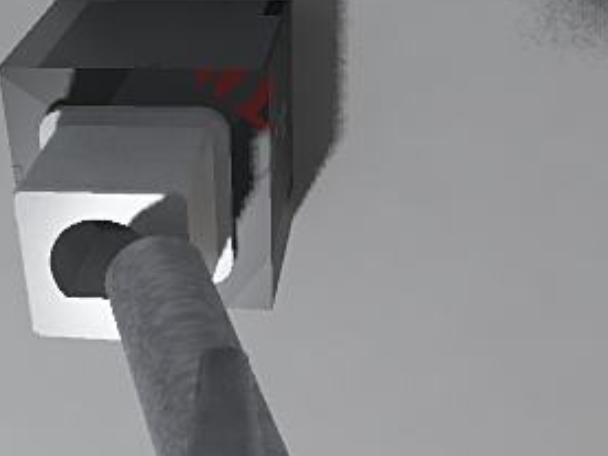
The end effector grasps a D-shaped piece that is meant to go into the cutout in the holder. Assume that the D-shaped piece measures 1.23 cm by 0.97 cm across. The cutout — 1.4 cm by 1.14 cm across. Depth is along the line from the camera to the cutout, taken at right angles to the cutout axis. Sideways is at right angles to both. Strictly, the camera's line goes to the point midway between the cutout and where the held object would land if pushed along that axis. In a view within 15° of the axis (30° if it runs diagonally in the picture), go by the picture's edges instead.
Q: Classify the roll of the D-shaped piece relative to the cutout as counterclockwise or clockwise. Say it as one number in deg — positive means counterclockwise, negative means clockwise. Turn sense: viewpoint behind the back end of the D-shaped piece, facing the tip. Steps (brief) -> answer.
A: Across its tip, its midline runs from x=105, y=285 to x=205, y=271
Matched to the cutout, that would run from x=105, y=287 to x=205, y=269
So it's rolled about 3° clockwise
=> -3
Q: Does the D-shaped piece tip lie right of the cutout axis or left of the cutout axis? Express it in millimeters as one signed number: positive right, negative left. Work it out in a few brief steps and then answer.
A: Tip at x=155, y=278, cutout at x=104, y=269
Gap along the axis ≈ 2.7 mm
Pushed straight in, it lands at x=160, y=267
Its miss has a component of 50.2 px right
Scale that way ≈ 8.19 px/mm
Offset = 50.2 / 8.19 = 6.1 mm
=> 6.1
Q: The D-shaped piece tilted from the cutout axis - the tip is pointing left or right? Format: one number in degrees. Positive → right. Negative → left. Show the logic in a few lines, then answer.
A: Tip at x=155, y=278
10 mm back along its center line: x=174, y=328
If it were straight, that would be at x=137, y=323
The difference has a component of 35.7 px right
At about 8.86 px/mm, that's 35.7 / 8.86 = 4.0 mm
Its back end leans asin(4.0 / 10) = 24° that way, so its tip points left
=> -24
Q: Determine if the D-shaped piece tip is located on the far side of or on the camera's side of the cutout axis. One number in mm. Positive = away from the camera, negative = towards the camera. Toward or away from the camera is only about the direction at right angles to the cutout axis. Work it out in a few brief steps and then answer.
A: Tip at x=155, y=278, cutout at x=104, y=269
Gap along the axis ≈ 2.7 mm
Pushed straight in, it lands at x=160, y=267
Its miss has a component of 24.2 px towards the camera
Scale that way ≈ 6.85 px/mm
Offset = 24.2 / 6.85 = 3.5 mm
=> -3.5
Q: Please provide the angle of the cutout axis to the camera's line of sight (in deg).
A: 34°
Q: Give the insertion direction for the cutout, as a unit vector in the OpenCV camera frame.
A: [0.20, -0.55, 0.81]
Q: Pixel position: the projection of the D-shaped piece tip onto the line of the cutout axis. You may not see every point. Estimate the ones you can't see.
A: x=99, y=280
